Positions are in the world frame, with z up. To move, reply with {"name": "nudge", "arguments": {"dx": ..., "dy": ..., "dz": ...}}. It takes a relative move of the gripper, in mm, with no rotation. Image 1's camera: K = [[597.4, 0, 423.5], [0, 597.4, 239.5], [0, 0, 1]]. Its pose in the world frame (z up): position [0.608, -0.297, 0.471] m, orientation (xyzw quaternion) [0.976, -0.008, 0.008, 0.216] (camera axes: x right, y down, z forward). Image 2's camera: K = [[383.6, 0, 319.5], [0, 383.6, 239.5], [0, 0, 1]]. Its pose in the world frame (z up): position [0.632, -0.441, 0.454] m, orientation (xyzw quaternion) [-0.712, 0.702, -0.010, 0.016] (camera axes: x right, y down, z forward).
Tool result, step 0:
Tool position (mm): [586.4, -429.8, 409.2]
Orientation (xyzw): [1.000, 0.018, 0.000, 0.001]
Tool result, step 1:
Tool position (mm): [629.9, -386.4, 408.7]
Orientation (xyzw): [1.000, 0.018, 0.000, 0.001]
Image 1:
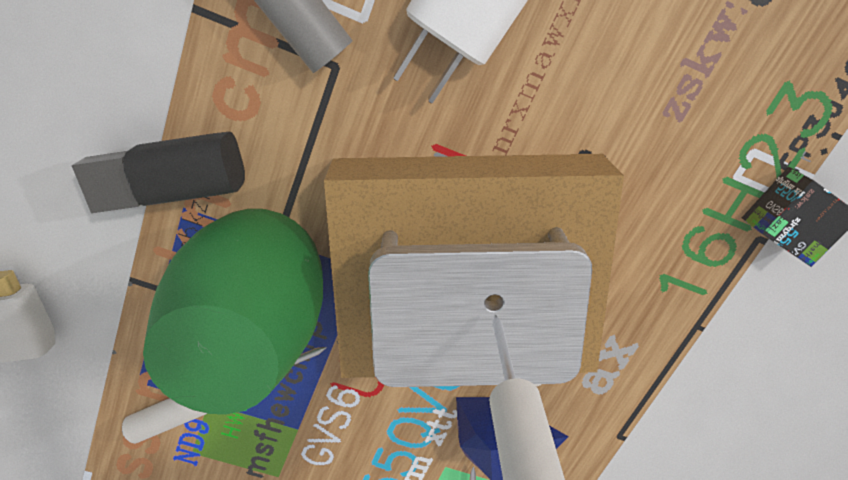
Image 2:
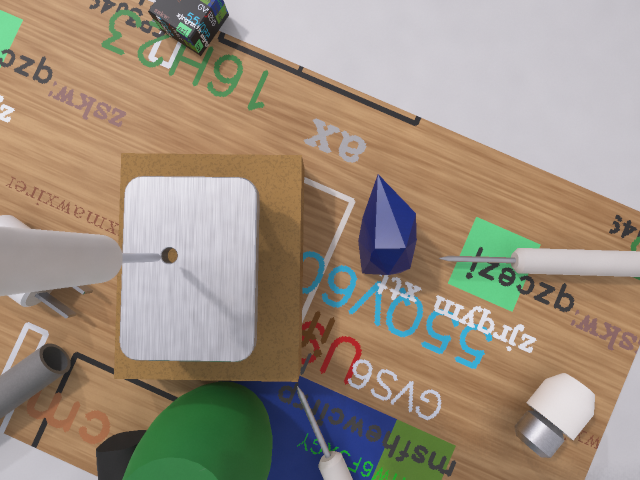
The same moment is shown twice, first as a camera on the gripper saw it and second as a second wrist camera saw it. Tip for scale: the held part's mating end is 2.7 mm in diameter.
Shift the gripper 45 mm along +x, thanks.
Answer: {"name": "nudge", "arguments": {"dx": 45.0, "dy": 0.0, "dz": 0.0}}
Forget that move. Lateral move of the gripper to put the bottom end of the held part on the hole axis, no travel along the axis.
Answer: {"name": "nudge", "arguments": {"dx": 0.5, "dy": 0.1, "dz": 0.0}}
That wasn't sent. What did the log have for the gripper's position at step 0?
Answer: [586.4, -429.8, 409.2]
